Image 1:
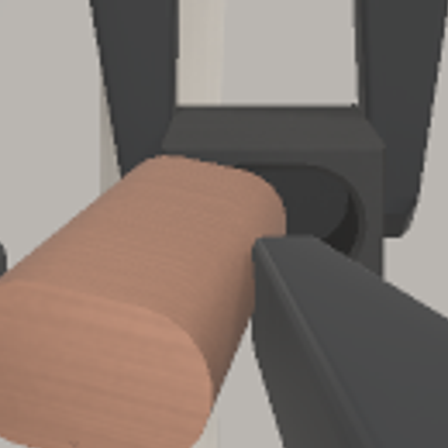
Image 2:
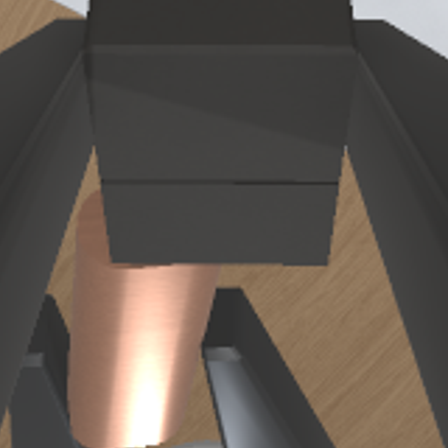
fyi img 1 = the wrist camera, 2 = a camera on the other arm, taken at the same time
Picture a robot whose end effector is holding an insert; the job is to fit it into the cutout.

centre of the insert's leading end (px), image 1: x=200, y=215
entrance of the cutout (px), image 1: x=272, y=224
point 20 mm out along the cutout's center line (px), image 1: x=276, y=266
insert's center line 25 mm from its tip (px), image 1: x=162, y=265
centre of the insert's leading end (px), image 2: x=154, y=221
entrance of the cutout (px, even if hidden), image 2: x=219, y=199
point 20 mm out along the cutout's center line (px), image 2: x=219, y=276
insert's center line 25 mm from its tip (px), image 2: x=140, y=313
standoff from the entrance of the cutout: 0.28 cm
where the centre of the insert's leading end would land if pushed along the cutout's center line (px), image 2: x=153, y=210
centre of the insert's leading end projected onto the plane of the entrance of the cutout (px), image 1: x=201, y=210
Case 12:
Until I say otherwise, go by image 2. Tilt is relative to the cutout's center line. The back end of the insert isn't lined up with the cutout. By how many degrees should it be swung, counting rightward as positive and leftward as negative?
+7°
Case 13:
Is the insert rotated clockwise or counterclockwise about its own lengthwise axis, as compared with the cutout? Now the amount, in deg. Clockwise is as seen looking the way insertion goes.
11 deg clockwise
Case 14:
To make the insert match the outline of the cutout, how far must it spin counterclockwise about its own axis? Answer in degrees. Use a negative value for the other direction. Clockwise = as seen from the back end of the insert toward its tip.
11
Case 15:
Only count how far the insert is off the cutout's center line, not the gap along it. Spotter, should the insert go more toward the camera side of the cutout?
No
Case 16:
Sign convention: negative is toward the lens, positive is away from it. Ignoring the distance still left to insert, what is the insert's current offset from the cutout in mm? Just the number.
-1.2
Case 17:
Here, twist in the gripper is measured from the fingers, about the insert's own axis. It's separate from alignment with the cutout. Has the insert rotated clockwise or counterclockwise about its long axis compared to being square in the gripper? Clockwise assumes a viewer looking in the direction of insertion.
clockwise
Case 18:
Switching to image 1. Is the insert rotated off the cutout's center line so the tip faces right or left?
right
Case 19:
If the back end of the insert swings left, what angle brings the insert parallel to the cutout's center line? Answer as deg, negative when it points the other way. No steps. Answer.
-7
